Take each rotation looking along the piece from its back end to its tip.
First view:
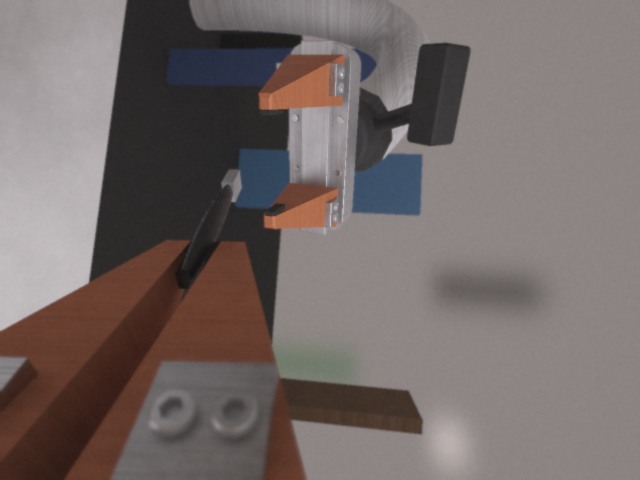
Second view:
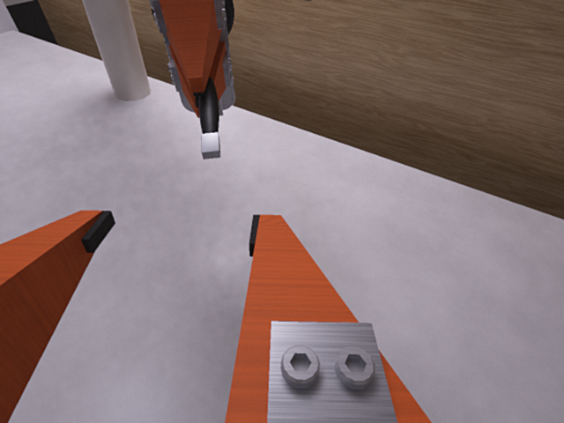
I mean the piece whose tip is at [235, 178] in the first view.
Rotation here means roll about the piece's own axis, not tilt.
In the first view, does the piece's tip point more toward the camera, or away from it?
Away

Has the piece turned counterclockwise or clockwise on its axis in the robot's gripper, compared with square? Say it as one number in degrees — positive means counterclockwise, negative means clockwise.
0.0
